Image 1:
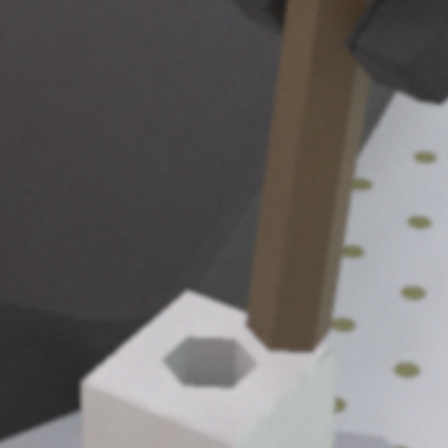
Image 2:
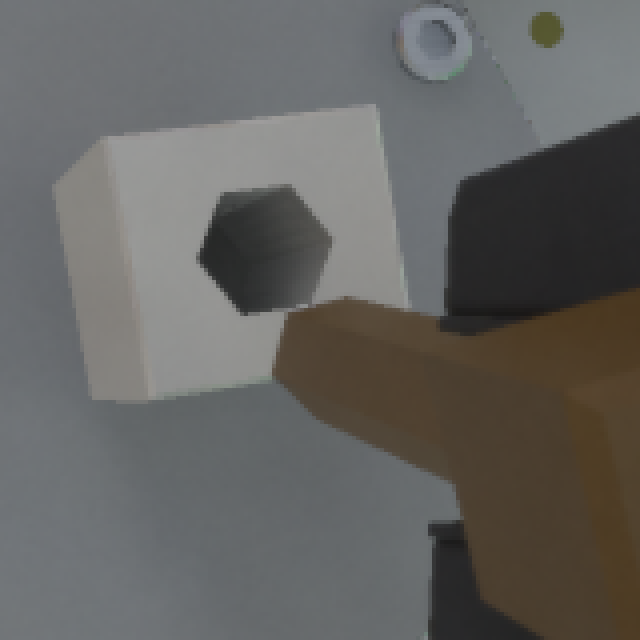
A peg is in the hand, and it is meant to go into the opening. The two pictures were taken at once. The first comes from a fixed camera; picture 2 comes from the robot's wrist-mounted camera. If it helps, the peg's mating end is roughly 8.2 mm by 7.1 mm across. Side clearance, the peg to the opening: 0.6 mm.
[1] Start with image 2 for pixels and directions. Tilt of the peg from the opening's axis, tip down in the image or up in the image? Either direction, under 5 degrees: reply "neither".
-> up
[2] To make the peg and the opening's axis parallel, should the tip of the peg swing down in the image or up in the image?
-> down
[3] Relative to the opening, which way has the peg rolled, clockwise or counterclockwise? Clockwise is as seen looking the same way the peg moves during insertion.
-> counterclockwise
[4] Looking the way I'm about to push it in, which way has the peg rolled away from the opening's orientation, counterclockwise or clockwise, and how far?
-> Counterclockwise, 6°.
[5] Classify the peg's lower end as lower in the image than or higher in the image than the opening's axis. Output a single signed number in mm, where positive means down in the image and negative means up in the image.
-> 7.4
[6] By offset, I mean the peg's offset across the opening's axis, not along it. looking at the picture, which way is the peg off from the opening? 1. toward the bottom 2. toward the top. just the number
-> 1
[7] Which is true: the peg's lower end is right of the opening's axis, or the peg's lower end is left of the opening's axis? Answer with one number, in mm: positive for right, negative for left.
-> 2.9
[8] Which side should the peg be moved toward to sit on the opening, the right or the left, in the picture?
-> left
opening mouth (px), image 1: (209, 362)
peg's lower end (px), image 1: (287, 328)
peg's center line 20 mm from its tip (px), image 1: (312, 160)
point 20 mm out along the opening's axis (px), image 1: (211, 191)
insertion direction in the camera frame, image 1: [0.06, 0.87, 0.49]
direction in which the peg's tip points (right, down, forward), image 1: [-0.02, 0.83, 0.55]
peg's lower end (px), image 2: (330, 357)
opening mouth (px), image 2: (265, 249)
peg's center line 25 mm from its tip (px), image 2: (446, 397)
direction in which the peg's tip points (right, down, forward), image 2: [-0.35, -0.15, 0.92]
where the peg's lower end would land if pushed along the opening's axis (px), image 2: (308, 359)
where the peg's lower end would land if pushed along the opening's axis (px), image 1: (286, 380)
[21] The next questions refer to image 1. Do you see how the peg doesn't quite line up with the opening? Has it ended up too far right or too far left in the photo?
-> It's ended up too far right.
